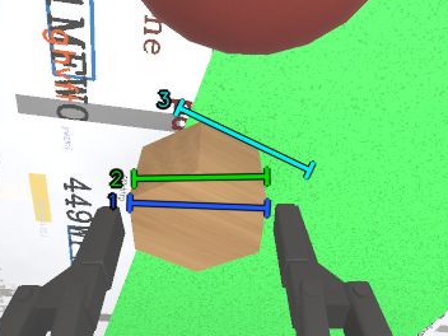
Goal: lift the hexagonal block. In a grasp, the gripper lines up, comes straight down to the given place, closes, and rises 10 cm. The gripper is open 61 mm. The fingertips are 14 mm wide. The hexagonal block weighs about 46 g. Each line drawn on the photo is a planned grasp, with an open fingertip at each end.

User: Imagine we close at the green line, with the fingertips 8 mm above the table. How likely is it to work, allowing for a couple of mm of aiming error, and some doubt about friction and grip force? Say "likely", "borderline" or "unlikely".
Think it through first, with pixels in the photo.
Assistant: Open fingertips: (134, 178) and (267, 176)
Way in: clear.
The fingers overlap it by 23 mm from their tips.
Width at the pads: 53 mm
Once gripped, the pads press on it head-on.
Weight: about 46 g
Center of mass: (199, 197), 5 mm horizontally from the middle of where it's gripped
The pads can hold that.
Answer: likely
